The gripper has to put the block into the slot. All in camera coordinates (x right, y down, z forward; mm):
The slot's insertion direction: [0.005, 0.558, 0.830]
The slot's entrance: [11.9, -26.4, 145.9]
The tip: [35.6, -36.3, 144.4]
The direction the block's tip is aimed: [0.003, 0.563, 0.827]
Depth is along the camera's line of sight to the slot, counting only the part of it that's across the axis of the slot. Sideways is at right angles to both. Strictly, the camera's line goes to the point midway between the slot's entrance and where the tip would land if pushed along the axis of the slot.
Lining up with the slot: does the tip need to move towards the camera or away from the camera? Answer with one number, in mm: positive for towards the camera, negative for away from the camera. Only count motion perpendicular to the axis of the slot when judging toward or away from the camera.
12.2
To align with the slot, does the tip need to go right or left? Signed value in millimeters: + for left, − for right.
21.7
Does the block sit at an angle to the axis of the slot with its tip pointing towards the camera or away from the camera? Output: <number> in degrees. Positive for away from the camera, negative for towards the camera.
0
